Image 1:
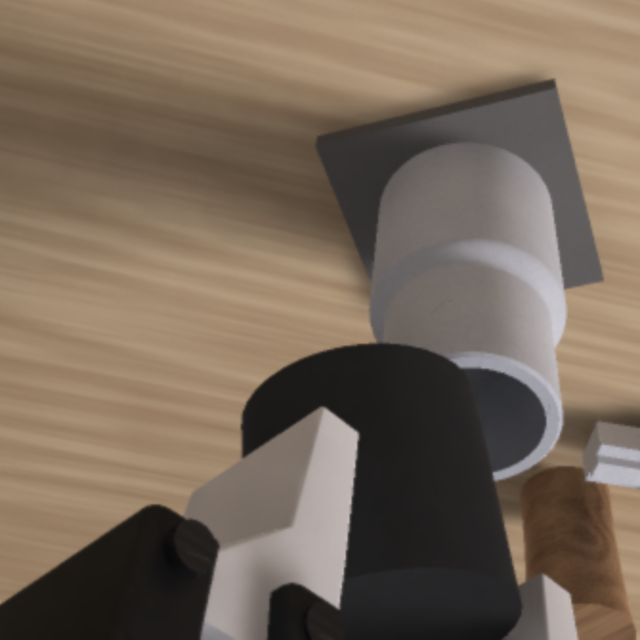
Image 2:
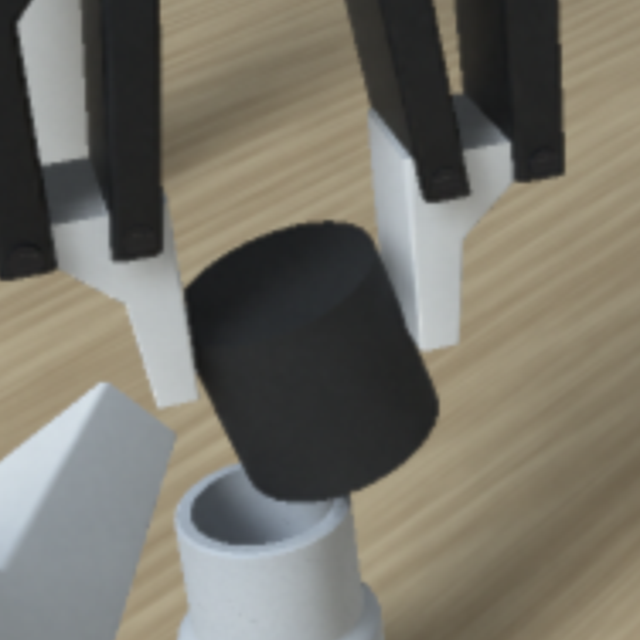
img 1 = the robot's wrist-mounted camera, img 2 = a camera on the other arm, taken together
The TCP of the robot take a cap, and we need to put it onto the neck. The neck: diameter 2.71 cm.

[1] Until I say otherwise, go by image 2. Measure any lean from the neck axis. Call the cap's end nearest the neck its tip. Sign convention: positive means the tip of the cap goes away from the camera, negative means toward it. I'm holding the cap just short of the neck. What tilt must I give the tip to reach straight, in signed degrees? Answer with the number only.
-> -2
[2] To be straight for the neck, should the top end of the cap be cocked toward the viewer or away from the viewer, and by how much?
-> Away from the viewer, 2°
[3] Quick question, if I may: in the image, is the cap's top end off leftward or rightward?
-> It is off 15° leftward.
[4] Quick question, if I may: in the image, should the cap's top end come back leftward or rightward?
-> It should come back 15° rightward.
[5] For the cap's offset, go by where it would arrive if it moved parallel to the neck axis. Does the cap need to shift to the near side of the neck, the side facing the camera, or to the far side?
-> near
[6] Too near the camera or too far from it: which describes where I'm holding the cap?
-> Too far from it.
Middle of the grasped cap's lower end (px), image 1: (359, 413)
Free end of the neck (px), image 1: (469, 423)
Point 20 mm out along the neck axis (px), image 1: (472, 539)
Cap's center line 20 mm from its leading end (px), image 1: (377, 549)
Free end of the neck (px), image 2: (262, 503)
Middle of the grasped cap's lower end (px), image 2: (343, 434)
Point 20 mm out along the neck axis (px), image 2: (247, 391)
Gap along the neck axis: 4.3 mm
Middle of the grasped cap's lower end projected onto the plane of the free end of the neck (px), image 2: (345, 457)
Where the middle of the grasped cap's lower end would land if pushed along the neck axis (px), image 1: (361, 391)
